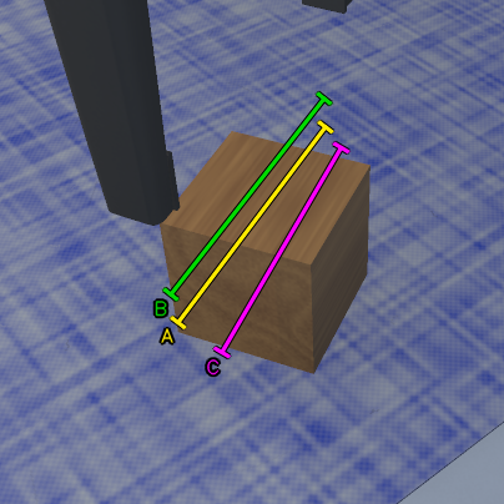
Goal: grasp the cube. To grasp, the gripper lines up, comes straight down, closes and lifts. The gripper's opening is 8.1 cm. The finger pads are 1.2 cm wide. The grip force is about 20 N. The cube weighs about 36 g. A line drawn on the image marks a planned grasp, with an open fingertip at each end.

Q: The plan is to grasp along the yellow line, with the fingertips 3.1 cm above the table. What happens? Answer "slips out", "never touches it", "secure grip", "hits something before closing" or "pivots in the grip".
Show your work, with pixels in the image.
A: Open fingertips: [178, 322] and [325, 126]
Way in: clear.
The fingers overlap it by 0.8 cm from their tips.
Width at the pads: 3.9 cm
Once gripped, the pads press on it head-on.
Weight: about 36 g
Center of mass: [272, 250], 0.3 cm horizontally from the middle of where it's gripped
The pads can hold that.
Answer: secure grip
